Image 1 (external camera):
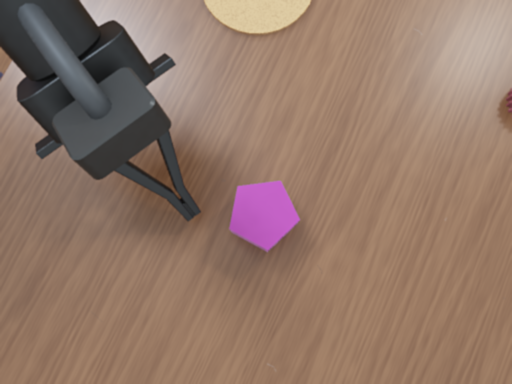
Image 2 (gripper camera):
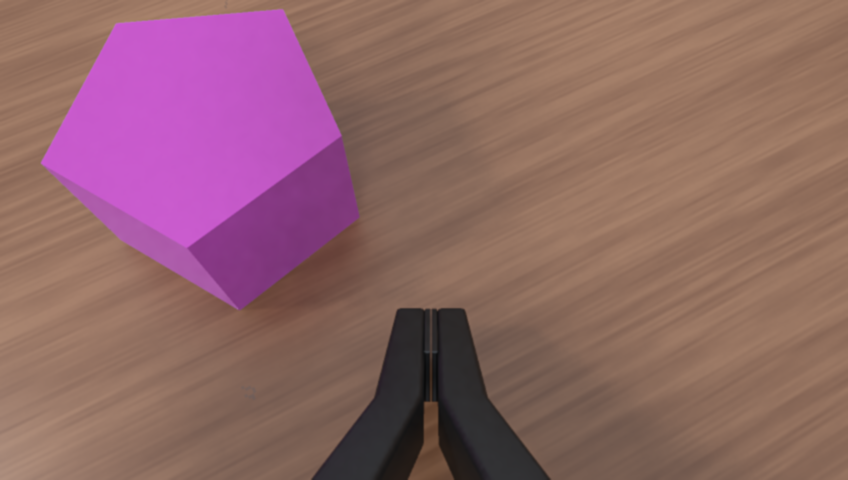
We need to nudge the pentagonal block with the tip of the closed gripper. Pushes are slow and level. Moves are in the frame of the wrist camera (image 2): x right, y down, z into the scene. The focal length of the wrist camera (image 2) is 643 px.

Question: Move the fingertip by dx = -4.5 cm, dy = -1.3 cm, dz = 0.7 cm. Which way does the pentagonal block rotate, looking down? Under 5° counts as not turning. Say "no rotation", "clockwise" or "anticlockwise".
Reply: clockwise
